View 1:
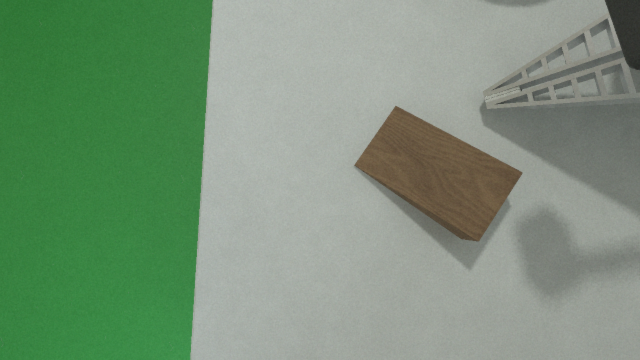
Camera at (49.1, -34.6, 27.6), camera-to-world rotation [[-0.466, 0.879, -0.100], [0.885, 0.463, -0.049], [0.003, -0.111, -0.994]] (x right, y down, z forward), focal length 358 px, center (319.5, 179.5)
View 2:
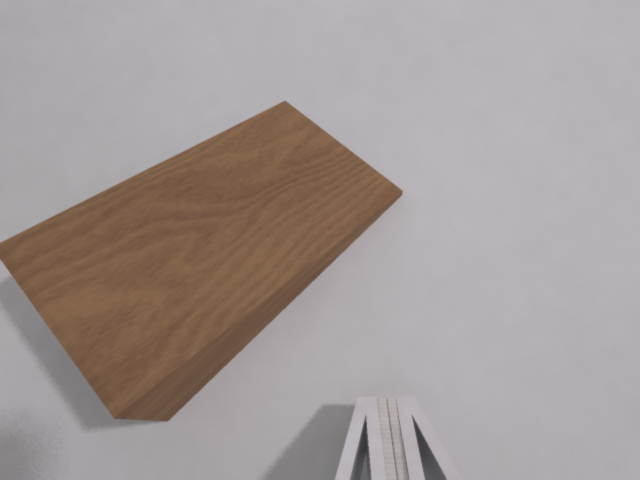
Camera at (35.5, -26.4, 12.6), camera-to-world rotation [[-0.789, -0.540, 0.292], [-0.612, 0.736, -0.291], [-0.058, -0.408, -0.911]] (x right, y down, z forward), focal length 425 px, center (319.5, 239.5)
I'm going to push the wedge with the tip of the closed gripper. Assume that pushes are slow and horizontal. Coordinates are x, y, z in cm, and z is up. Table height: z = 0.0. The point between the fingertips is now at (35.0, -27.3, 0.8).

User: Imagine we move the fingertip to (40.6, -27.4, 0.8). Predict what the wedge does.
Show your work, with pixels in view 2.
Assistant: The push goes from (385, 415) to (228, 286).
In view 2, it goes mostly left.
The center of mass is at (194, 254). Projected to the push's height, it's at (196, 258).
The push's line passes through the center of mass.
Pushing left, through the center of mass, slides it with almost no turn.
Answer: It slides along with almost no turn.

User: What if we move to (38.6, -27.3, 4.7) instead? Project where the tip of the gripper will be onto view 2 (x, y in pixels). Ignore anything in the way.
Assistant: (245, 284)

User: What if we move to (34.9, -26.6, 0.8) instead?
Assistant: (370, 442)
